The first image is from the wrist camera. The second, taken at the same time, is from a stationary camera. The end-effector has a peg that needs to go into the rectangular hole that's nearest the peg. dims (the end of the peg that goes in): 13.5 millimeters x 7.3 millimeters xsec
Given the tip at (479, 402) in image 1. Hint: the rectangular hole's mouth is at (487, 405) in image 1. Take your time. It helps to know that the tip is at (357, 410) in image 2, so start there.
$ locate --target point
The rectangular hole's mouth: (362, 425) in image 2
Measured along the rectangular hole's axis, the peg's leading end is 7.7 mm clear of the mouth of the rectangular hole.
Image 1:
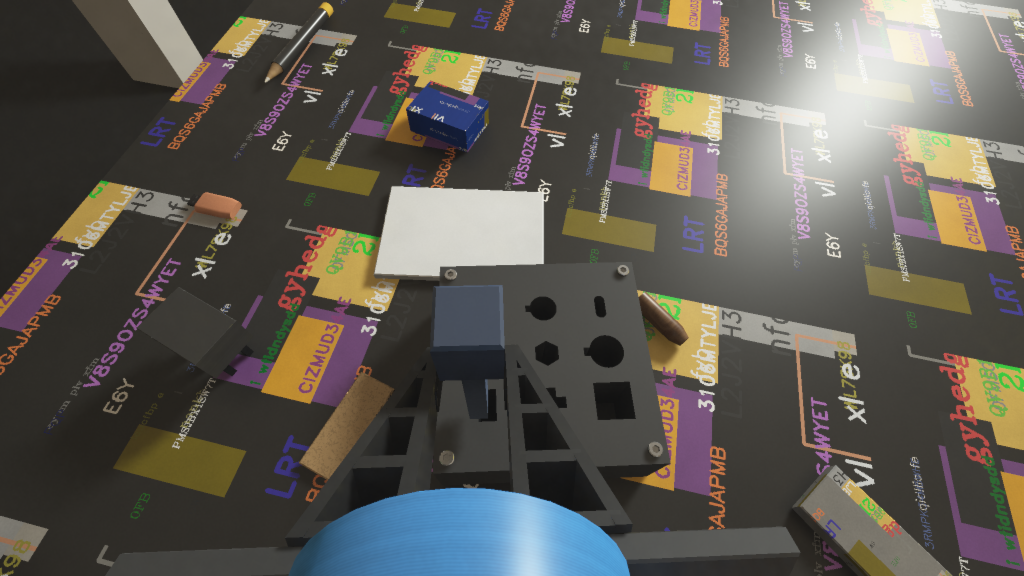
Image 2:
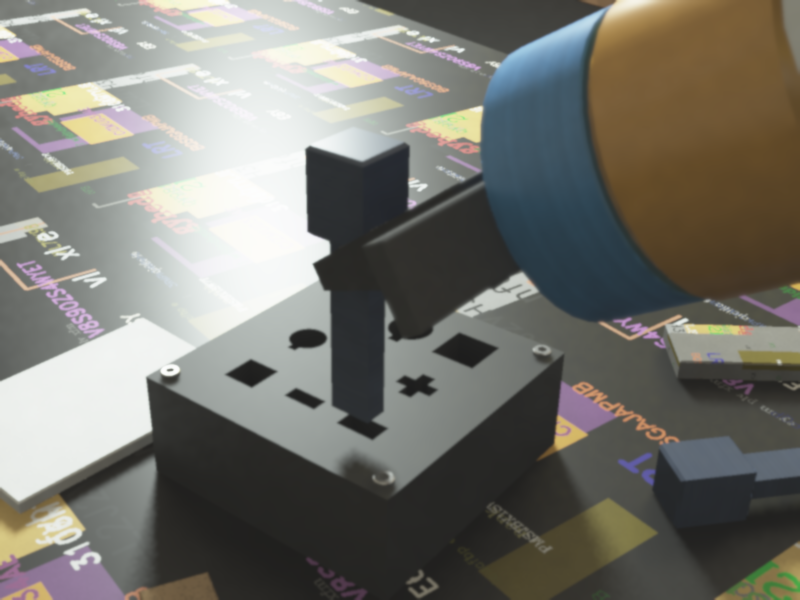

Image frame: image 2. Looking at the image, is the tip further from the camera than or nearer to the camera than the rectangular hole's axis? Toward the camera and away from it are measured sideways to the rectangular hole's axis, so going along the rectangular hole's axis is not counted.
nearer
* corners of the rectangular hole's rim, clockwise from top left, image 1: (478, 389), (496, 389), (496, 421), (478, 421)
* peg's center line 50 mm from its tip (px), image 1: (473, 358)
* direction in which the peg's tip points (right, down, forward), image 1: [-0.02, 0.49, 0.87]
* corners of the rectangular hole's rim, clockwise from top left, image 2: (336, 422), (352, 411), (388, 428), (372, 440)
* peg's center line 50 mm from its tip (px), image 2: (357, 255)
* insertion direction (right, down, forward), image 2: [-0.02, 0.87, 0.49]
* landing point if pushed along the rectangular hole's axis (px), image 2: (357, 431)
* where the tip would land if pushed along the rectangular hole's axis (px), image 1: (479, 407)

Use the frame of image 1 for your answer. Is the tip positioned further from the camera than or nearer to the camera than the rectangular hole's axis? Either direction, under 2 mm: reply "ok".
ok
